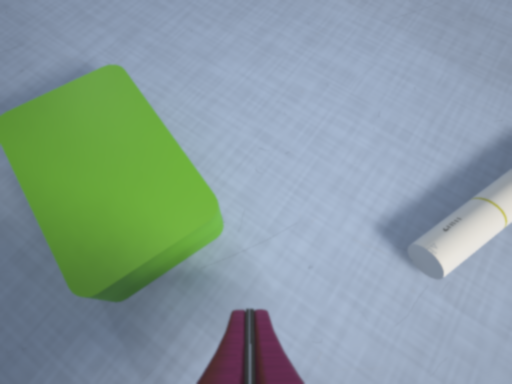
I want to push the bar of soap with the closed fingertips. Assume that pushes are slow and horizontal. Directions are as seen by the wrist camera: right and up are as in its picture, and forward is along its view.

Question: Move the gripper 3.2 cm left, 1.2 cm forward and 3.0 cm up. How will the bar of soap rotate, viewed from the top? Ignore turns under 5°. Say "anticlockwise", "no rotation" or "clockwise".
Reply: no rotation
